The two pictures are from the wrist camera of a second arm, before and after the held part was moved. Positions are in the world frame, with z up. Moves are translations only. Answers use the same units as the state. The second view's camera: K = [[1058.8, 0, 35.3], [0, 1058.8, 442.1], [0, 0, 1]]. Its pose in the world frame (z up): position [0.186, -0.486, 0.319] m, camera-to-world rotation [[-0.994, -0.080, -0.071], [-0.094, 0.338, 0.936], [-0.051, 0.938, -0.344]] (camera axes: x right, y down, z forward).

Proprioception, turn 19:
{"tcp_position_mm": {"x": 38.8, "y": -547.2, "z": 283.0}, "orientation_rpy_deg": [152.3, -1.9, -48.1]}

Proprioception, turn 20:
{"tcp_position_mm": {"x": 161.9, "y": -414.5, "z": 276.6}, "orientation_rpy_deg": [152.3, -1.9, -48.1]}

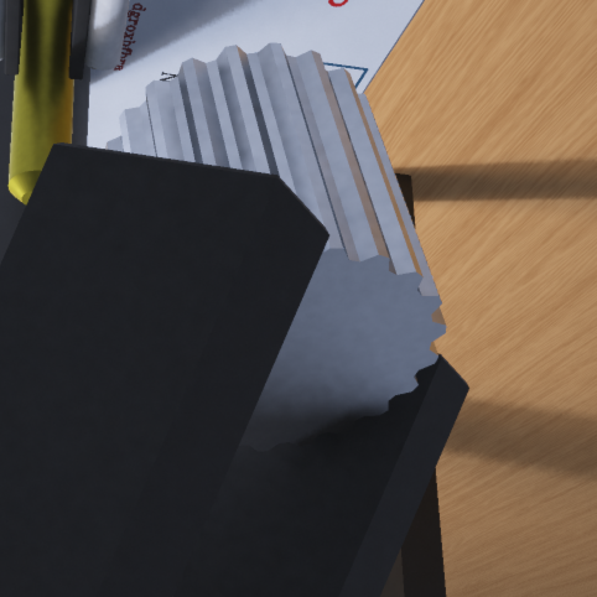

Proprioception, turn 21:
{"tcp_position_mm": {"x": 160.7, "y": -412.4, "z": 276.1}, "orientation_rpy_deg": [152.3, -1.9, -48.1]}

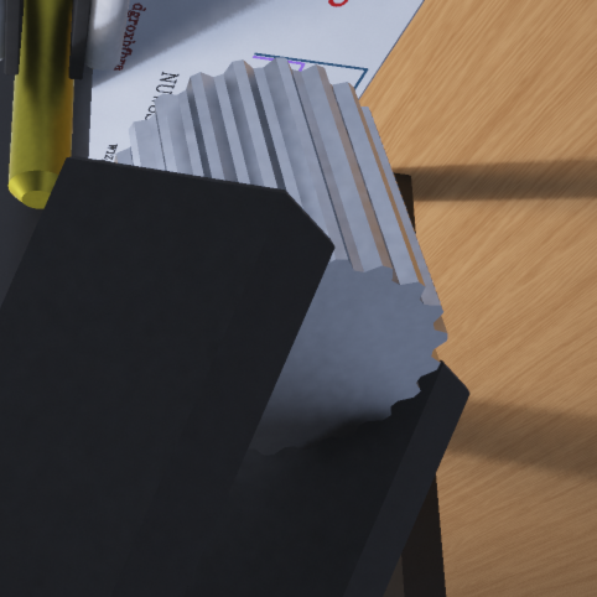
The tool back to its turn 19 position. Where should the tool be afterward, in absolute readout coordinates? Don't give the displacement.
{"x": 38.8, "y": -547.2, "z": 283.0}
